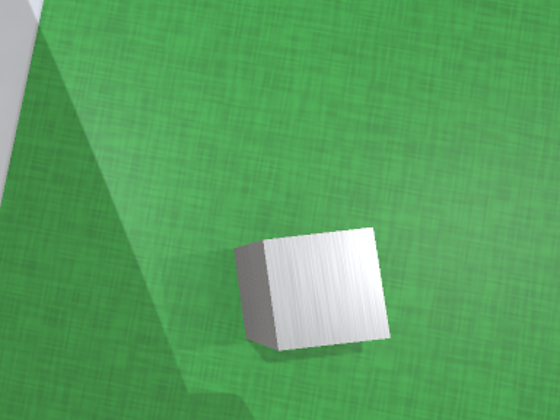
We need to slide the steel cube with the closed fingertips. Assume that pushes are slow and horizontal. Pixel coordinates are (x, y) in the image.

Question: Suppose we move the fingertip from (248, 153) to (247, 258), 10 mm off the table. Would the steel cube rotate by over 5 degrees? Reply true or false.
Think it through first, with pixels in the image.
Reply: In the image, it goes mostly down.
The center of mass is at (303, 288). Projected to the push's height, it's at (292, 287).
The push's line passes left of the center of mass.
Pushing down, left of the center of mass, turns it counterclockwise.
Answer: true
